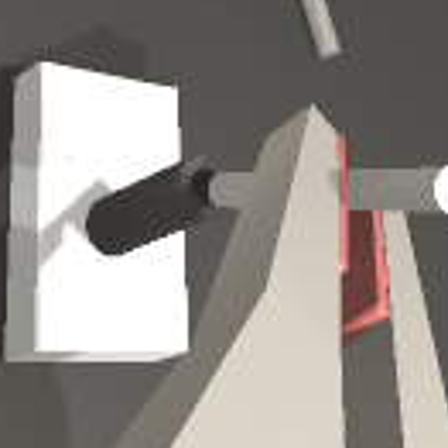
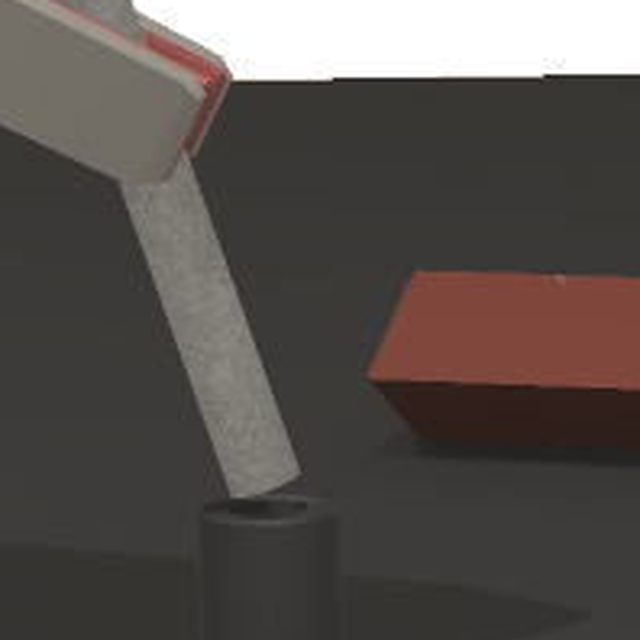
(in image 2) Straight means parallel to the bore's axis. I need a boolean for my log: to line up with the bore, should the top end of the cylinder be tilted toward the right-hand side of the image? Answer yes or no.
yes

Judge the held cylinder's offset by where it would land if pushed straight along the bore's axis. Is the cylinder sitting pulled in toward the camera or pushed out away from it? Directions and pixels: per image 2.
Pulled in toward the camera, 2.2 mm.

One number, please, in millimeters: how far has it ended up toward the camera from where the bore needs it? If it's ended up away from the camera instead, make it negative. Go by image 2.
+2.2 mm

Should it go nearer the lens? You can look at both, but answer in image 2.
No
